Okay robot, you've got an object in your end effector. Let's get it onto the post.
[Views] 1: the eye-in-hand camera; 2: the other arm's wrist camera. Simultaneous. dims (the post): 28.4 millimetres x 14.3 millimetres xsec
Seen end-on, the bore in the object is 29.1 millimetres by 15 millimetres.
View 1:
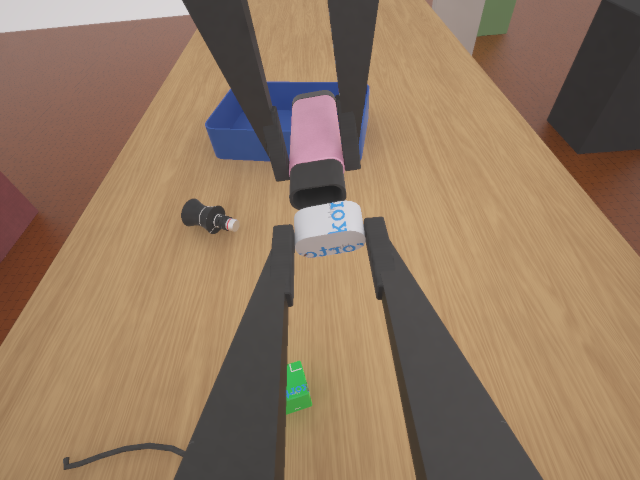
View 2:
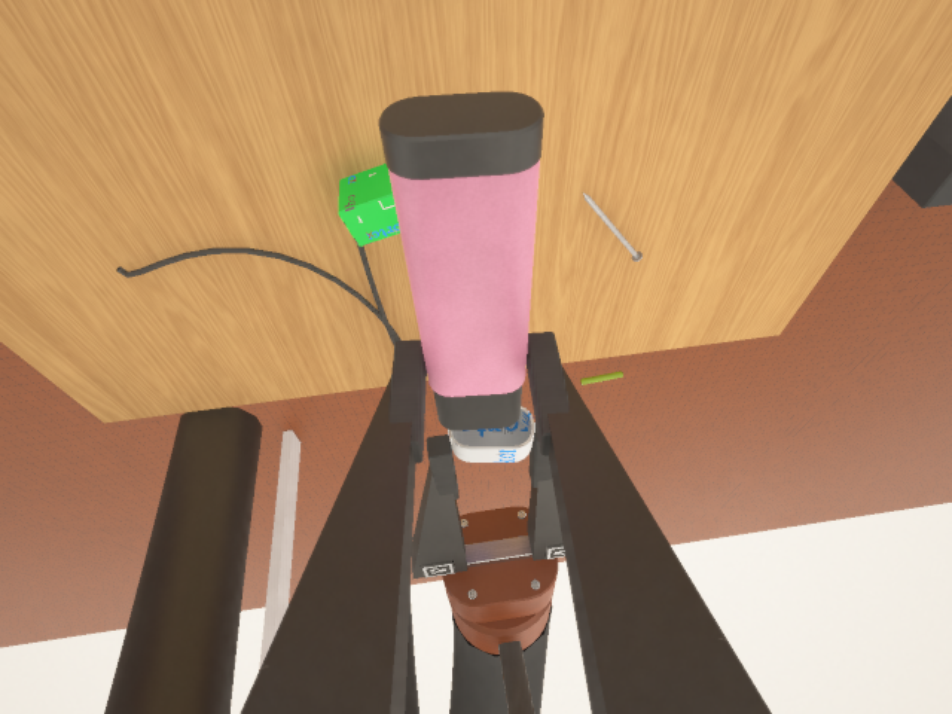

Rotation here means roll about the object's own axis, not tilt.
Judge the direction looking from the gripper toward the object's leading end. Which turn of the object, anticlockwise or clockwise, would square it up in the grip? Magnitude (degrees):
8.6 degrees clockwise

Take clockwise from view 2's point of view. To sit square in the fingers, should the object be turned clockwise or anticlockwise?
anticlockwise

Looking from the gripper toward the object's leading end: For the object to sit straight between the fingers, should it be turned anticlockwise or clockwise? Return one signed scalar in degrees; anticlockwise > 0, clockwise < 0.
-8.6

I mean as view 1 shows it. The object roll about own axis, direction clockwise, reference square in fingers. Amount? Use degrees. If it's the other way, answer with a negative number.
-8.6
